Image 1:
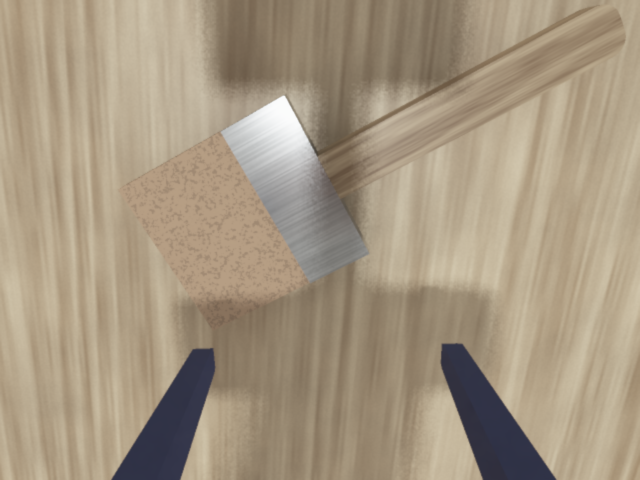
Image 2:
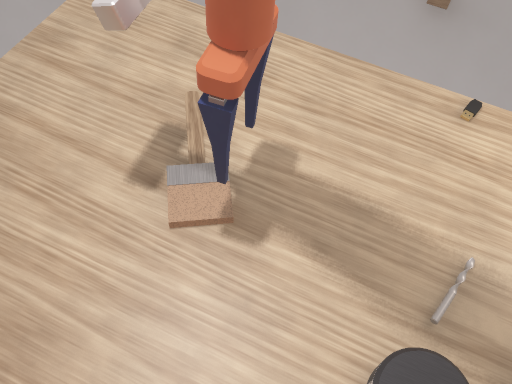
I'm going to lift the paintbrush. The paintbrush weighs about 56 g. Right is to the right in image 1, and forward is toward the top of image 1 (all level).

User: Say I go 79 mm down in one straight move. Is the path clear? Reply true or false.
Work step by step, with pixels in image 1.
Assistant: Path of the gripper's tip: (327, 355) to (325, 264)
Height above the table: 58 mm to -21 mm
After 46 mm, a finger hits the paintbrush at (237, 304).
Answer: false
